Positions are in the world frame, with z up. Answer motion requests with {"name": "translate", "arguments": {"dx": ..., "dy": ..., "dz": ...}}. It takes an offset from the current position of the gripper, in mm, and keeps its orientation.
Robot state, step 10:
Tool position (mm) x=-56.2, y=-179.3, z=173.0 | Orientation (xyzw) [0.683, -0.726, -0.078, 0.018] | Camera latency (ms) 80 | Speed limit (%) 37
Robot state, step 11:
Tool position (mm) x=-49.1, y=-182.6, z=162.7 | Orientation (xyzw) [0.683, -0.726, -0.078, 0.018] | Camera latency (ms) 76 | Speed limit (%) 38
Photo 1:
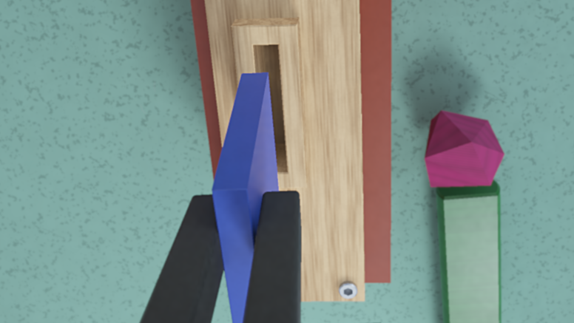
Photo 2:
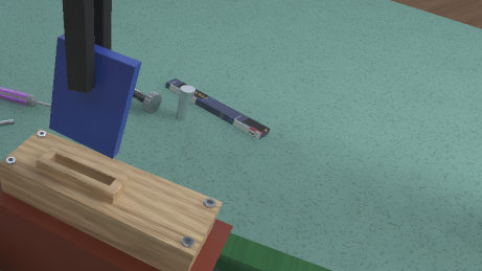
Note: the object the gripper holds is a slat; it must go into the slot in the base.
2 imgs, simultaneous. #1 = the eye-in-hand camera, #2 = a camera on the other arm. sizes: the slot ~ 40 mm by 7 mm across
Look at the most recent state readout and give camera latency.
76 ms
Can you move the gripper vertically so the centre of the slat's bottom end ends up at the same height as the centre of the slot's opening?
{"name": "translate", "arguments": {"dx": 0.0, "dy": 0.0, "dz": -19.6}}
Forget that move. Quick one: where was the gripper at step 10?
x=-56.2, y=-179.3, z=173.0
